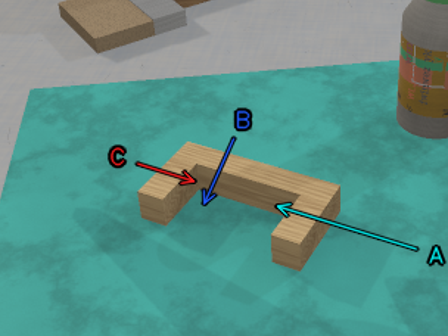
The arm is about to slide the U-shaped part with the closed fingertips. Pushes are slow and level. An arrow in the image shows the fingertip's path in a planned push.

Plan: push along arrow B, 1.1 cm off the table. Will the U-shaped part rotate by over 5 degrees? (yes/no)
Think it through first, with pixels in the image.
The push goes from (233, 138) to (204, 203).
In the image, it goes mostly down.
The center of mass is at (245, 194).
The push's line passes left of the center of mass.
Pushing down, left of the center of mass, turns it counterclockwise.
Answer: yes
